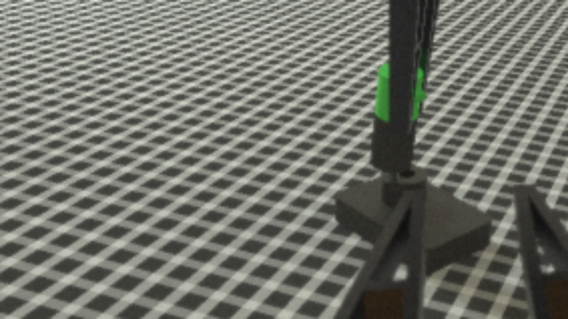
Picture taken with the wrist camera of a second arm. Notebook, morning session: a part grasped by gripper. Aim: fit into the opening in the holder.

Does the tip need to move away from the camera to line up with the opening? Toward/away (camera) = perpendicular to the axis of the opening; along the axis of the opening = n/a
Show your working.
Tip at (389, 178), opening at (405, 173)
Gap along the axis ≈ 0.4 mm
Pushed straight in, it lands at (389, 179)
Its miss has a component of 7.3 px towards the camera
Scale that way ≈ 1.5 px/mm
Offset = 7.3 / 1.5 = 4.9 mm
Answer: Yes

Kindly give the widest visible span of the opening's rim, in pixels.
21 px

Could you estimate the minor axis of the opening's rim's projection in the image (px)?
9 px

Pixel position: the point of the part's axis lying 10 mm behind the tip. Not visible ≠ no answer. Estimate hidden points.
(392, 148)

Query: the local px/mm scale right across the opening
3.3

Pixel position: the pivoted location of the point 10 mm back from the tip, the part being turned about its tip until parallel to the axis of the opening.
(391, 146)

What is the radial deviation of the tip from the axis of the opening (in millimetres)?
6.8 mm
